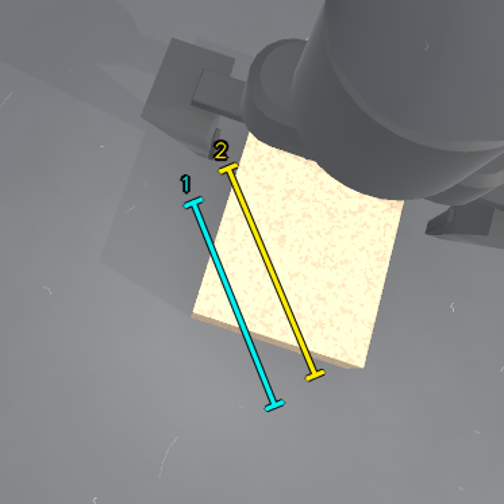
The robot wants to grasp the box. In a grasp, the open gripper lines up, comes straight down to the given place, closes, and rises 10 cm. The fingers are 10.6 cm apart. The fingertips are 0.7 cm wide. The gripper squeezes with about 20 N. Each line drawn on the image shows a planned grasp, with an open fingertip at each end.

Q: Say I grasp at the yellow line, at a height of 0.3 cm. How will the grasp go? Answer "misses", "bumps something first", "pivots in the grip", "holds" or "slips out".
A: bumps something first
